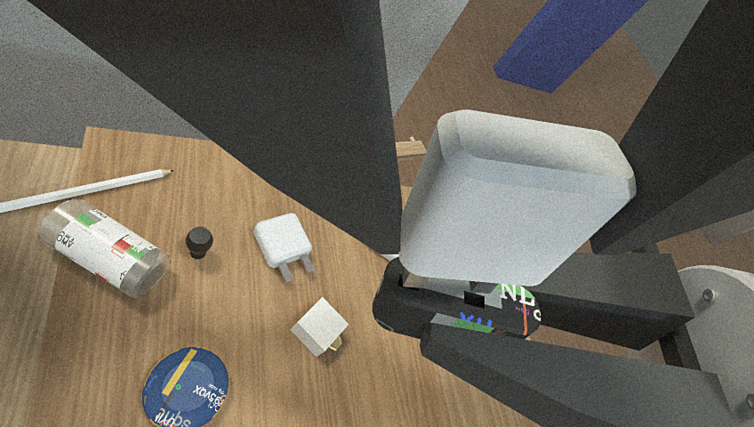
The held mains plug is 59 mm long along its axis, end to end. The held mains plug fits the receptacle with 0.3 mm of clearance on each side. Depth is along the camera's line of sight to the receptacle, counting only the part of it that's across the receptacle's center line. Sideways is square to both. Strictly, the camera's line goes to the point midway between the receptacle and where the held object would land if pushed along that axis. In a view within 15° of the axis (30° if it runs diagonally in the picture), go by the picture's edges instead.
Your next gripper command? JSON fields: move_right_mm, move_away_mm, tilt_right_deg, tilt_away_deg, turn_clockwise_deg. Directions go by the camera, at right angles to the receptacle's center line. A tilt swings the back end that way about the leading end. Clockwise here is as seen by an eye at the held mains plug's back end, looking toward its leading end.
{"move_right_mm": -0.1, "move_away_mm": 0.0, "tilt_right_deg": -1, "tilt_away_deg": 0, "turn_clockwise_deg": 12}
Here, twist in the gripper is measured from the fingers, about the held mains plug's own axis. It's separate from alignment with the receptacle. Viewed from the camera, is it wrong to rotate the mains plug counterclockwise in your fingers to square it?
Yes
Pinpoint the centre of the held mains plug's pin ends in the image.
[445, 285]
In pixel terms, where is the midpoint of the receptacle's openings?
[441, 291]
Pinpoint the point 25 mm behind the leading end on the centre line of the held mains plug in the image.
[476, 240]
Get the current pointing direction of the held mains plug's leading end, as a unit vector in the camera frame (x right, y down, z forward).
[-0.19, 0.61, 0.77]
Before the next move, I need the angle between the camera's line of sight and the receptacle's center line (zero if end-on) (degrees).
33.8
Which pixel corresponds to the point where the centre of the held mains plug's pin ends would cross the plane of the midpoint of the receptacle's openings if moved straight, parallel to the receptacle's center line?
[441, 291]
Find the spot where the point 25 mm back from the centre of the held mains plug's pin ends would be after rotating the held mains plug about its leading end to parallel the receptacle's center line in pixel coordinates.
[475, 240]
